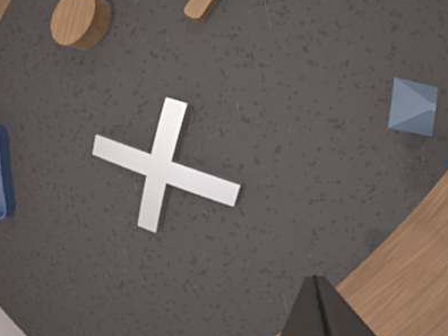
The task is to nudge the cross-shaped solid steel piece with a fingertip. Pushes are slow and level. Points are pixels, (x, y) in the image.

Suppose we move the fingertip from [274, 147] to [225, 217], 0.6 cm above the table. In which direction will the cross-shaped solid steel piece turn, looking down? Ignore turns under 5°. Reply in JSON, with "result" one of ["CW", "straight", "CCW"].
{"result": "CW"}
